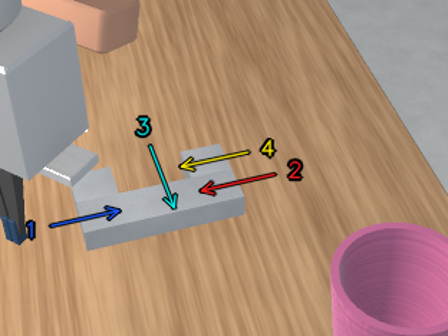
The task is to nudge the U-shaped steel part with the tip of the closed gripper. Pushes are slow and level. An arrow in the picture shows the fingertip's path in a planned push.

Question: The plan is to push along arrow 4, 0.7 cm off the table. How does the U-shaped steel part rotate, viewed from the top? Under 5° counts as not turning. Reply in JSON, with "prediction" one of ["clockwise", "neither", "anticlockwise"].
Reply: {"prediction": "anticlockwise"}
